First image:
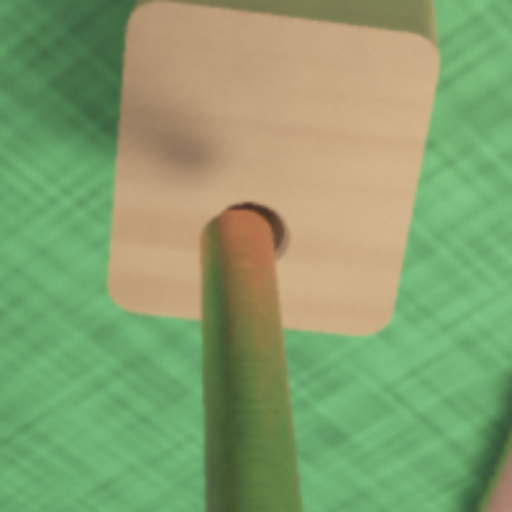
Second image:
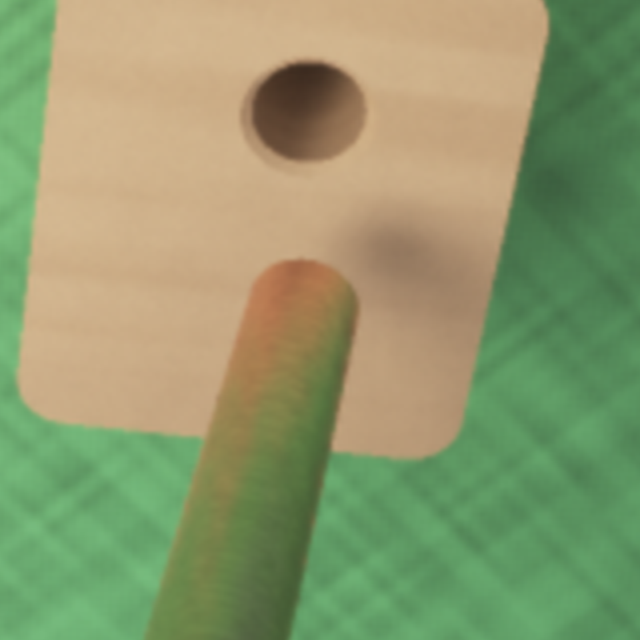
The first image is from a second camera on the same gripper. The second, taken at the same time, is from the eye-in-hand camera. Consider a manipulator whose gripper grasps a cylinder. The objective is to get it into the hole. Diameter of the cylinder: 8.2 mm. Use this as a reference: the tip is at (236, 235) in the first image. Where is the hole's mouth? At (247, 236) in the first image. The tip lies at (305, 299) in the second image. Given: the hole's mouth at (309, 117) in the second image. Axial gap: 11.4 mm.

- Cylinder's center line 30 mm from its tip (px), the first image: (248, 430)
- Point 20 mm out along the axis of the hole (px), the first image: (229, 346)
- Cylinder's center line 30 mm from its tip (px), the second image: (227, 603)
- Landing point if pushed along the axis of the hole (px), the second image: (306, 213)
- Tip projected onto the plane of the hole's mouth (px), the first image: (246, 178)
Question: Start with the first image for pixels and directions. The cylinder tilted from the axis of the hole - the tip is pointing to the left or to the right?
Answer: Left
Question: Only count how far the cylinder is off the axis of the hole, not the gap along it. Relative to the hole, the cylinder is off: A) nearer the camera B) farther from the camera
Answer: A
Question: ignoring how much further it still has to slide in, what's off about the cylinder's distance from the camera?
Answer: it's too close
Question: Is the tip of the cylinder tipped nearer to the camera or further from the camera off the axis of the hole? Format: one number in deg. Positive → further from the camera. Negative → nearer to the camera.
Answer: +2
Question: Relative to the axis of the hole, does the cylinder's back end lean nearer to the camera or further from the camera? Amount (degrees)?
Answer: Nearer, 2 degrees
